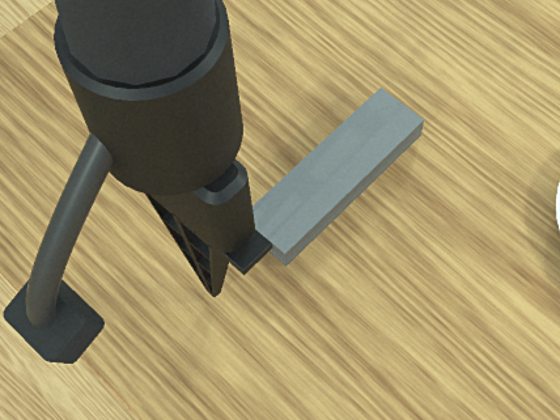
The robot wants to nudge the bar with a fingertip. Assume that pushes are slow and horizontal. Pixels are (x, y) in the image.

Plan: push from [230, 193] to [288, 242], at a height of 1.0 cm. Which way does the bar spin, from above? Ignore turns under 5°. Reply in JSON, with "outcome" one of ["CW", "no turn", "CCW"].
{"outcome": "CCW"}
